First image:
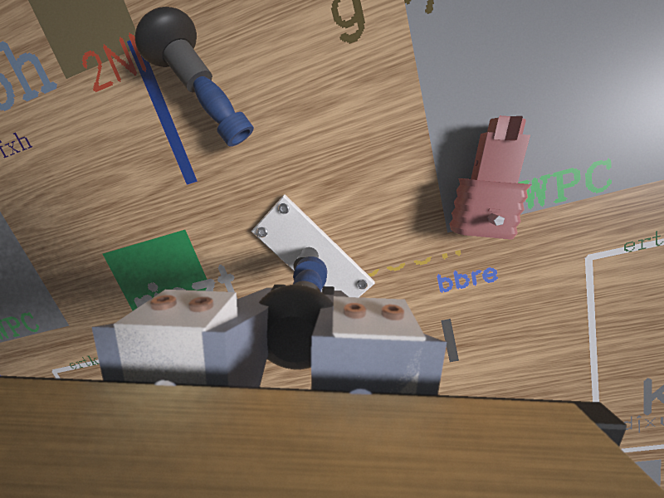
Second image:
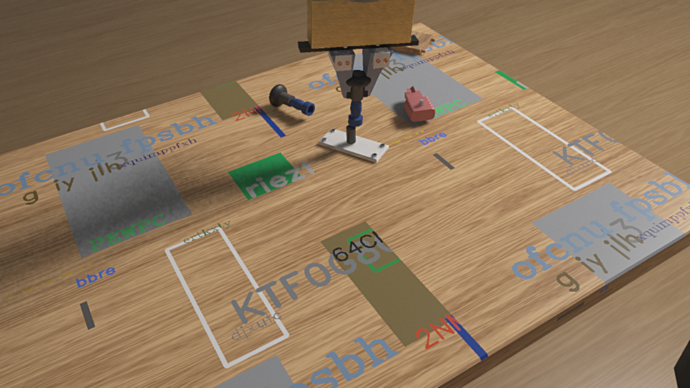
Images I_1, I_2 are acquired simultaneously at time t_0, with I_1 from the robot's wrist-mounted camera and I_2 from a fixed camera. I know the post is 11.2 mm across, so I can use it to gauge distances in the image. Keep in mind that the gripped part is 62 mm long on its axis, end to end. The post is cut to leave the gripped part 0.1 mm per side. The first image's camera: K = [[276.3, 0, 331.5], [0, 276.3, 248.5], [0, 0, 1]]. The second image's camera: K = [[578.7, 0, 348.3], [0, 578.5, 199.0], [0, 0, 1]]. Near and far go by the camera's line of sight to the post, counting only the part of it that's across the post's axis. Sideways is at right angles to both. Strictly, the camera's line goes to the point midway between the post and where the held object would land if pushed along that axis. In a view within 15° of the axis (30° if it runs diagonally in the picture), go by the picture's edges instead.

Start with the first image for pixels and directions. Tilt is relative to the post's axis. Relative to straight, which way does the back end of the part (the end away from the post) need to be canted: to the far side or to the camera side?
Far side
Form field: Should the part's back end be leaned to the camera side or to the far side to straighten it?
The back end should be leaned 4° to the far side.
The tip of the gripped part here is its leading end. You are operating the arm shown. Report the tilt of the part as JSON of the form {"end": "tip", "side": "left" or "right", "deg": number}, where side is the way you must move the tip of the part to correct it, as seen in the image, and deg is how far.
{"end": "tip", "side": "right", "deg": 3}
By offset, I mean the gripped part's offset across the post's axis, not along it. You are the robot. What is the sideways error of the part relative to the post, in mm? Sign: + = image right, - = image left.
+5 mm
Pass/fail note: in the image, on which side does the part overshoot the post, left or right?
Right
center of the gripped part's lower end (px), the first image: (311, 271)
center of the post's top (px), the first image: (302, 268)
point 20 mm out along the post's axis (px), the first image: (294, 283)
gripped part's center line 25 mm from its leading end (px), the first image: (306, 290)
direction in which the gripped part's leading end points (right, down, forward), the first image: [0.02, -0.26, 0.97]
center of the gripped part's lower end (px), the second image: (355, 123)
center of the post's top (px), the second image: (350, 126)
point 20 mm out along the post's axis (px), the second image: (350, 111)
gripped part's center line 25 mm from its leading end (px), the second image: (356, 103)
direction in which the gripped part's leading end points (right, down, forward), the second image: [-0.04, 0.78, 0.63]
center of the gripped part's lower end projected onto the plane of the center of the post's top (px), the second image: (355, 125)
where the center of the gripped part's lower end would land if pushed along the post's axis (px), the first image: (312, 269)
